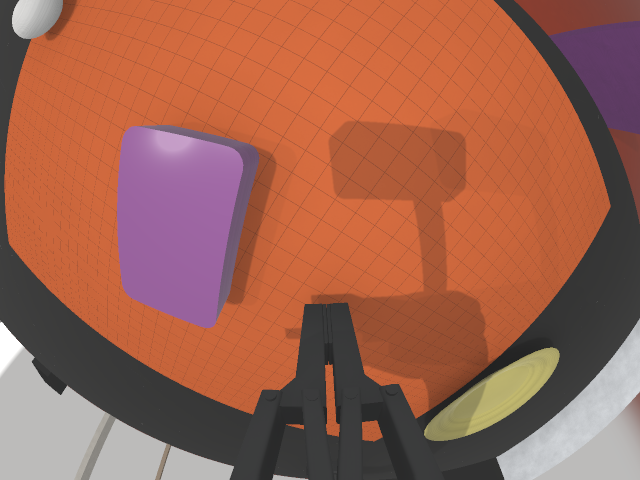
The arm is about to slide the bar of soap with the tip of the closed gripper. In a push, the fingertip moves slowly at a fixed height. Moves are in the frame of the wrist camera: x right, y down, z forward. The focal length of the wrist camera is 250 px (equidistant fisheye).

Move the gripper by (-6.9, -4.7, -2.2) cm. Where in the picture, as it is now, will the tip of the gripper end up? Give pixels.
(187, 229)

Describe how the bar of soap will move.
It slides along with almost no turn.

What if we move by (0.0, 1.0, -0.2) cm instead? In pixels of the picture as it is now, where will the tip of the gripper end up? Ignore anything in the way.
(326, 333)

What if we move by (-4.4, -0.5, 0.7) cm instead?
(251, 301)
